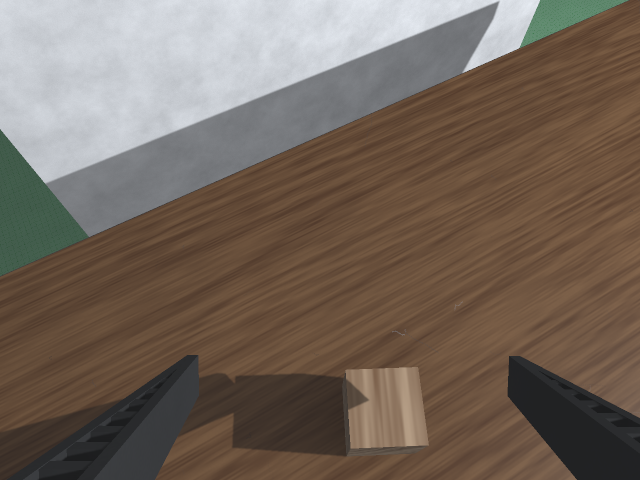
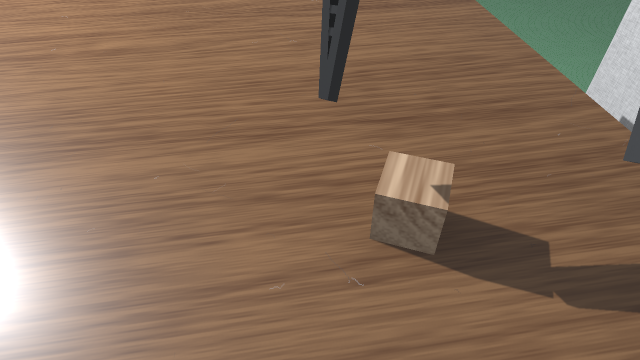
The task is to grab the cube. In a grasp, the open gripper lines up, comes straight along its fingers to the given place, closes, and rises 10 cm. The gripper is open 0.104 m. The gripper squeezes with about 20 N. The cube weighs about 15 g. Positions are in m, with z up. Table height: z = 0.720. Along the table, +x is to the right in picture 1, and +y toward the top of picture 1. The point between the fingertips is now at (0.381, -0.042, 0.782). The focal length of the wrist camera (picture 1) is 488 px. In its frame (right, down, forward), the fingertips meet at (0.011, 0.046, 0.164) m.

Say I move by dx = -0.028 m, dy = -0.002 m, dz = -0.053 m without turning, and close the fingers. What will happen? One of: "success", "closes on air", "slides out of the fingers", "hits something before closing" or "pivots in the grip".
hits something before closing

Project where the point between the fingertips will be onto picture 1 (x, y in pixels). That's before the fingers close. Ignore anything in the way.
(280, 409)

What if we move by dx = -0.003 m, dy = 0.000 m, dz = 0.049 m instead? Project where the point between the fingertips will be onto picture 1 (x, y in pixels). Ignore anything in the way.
(352, 326)

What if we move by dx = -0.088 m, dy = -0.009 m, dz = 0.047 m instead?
(5, 364)
